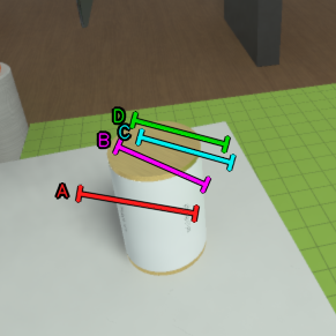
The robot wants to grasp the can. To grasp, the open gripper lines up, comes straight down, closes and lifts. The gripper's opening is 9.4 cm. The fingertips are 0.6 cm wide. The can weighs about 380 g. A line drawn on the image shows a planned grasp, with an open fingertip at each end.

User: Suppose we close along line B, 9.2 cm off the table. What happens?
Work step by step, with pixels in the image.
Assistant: Open fingertips: [117, 146] and [205, 184]
Way in: clear.
The fingers overlap it by 1.8 cm from their tips.
Width at the pads: 7.3 cm
Once gripped, the pads press on it head-on.
Weight: about 380 g
Center of mass: [161, 197], 0.1 cm horizontally from the middle of where it's gripped
The pads can hold that.
Answer: It's held firmly, and lifts cleanly.
